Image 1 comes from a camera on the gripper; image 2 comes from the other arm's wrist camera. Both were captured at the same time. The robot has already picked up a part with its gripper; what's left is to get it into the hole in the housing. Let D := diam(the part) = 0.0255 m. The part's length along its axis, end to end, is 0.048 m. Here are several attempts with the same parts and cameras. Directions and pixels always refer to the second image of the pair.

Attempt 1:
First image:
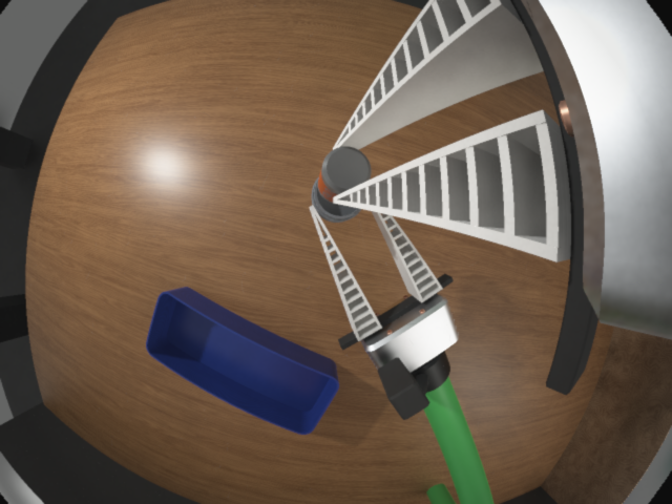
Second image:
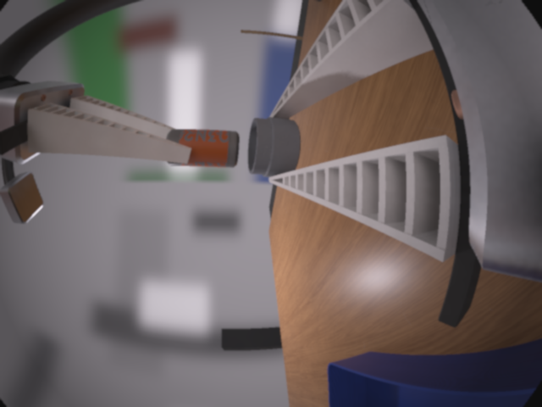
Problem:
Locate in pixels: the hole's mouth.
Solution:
(251, 145)
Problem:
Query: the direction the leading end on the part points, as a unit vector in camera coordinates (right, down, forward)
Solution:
[0.97, 0.02, 0.23]

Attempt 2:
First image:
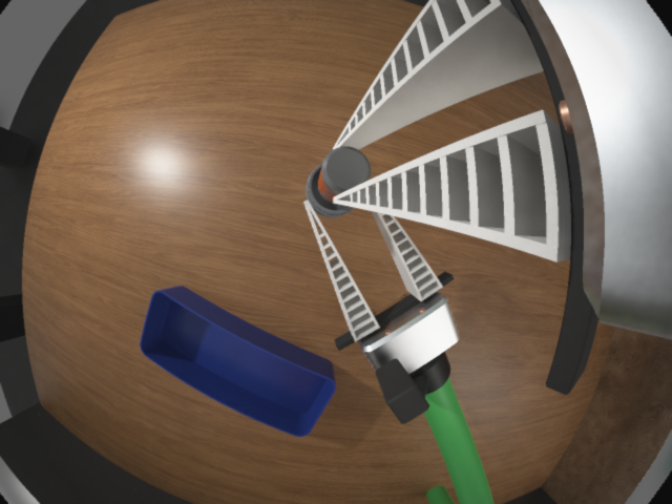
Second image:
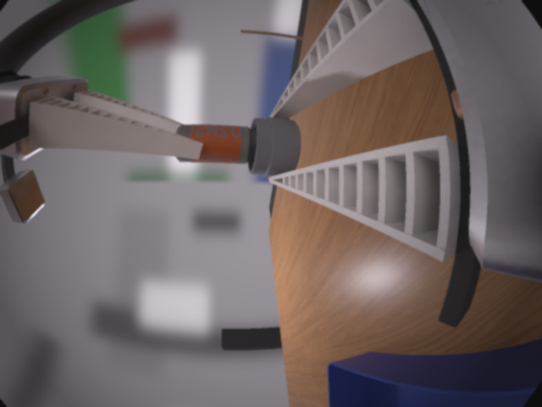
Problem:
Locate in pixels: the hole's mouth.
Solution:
(251, 145)
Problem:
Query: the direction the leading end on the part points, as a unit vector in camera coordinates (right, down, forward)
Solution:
[0.97, 0.02, 0.23]

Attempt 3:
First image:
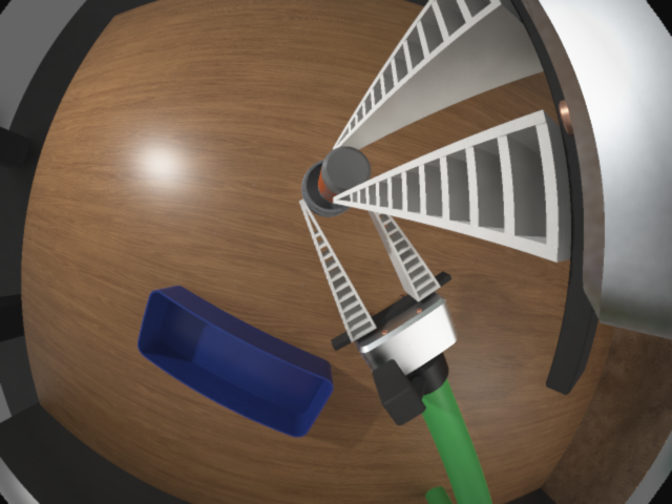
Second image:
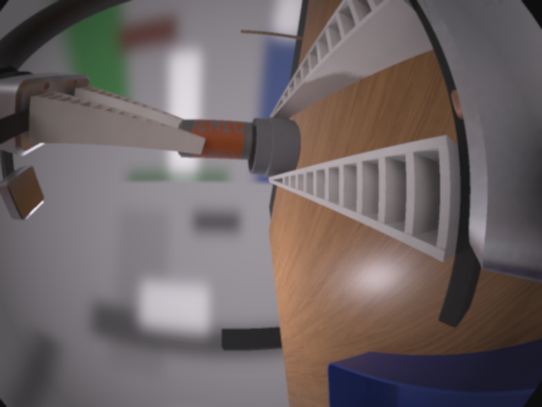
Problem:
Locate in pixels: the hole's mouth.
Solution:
(251, 145)
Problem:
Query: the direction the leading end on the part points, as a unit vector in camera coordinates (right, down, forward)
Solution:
[0.97, 0.02, 0.22]

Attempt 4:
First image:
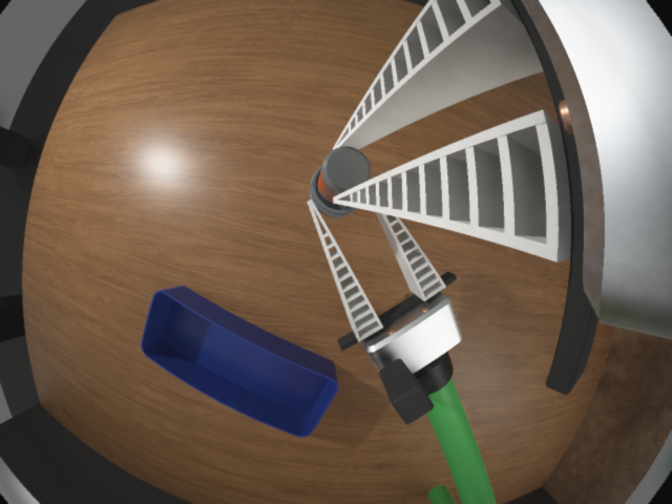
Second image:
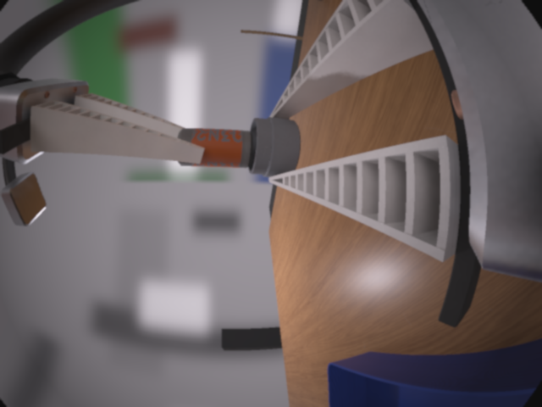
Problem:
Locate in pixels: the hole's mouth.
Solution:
(251, 145)
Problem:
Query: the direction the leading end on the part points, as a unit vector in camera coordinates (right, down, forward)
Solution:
[0.97, 0.02, 0.23]

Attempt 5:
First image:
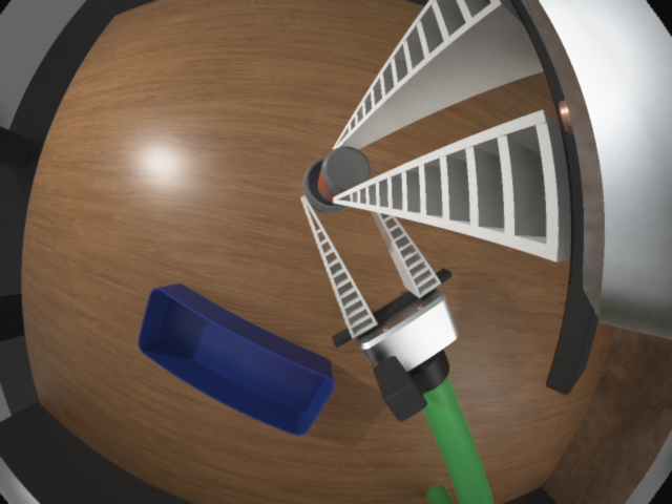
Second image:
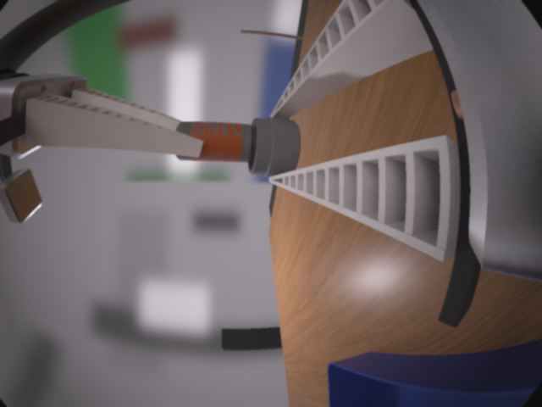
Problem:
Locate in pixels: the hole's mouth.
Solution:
(251, 145)
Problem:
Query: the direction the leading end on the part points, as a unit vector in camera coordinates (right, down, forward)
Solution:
[0.97, 0.02, 0.23]
